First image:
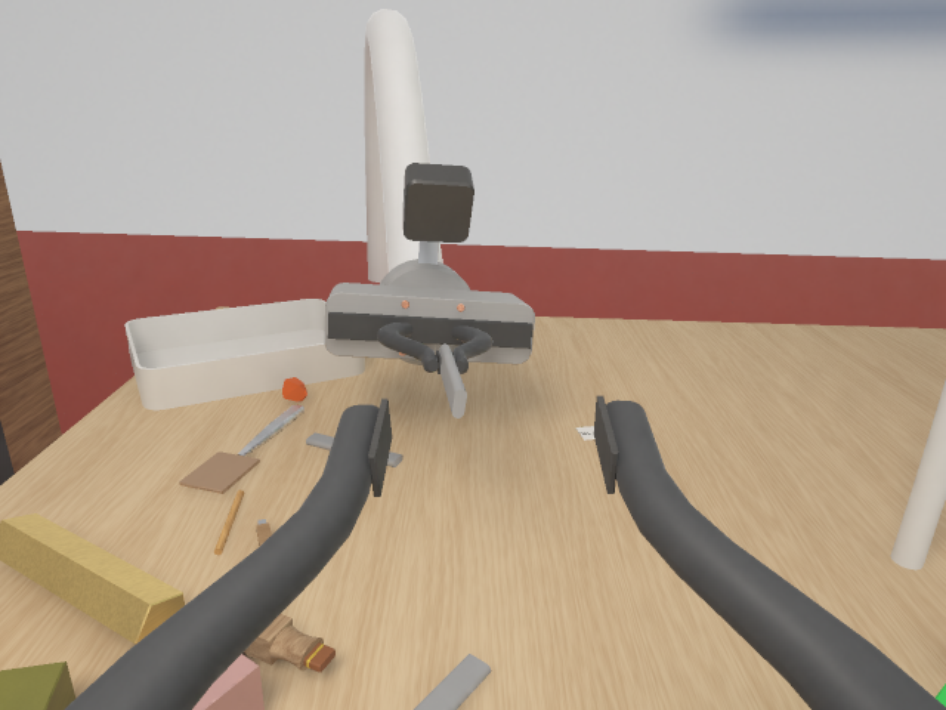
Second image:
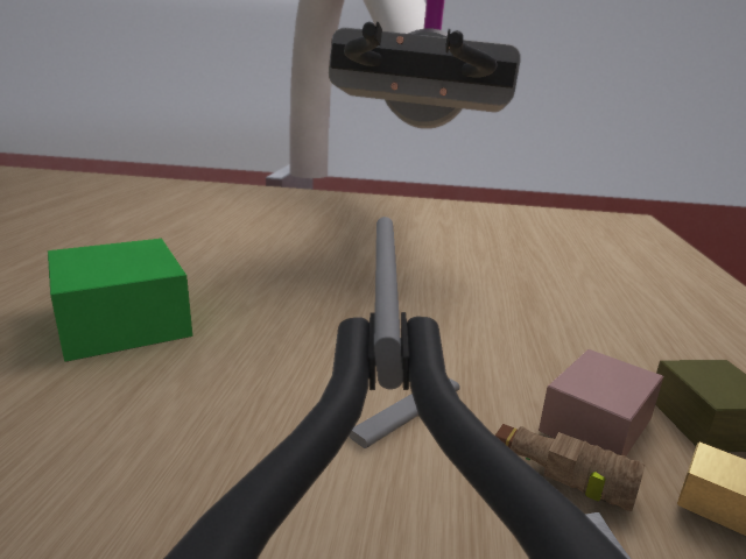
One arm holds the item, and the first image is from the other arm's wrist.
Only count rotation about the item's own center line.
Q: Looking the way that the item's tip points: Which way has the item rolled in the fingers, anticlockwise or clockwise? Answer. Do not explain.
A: Anticlockwise
